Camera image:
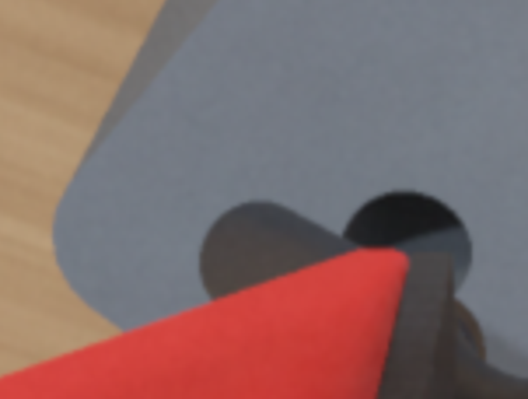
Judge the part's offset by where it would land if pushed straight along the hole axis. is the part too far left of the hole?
yes

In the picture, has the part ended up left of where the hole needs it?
Yes

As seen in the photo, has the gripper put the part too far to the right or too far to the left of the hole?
It has put it too far to the left.

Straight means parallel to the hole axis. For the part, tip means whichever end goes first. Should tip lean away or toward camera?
toward

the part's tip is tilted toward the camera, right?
no

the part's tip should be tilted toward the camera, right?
yes

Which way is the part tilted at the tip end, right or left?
Left

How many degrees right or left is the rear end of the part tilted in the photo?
20° right.
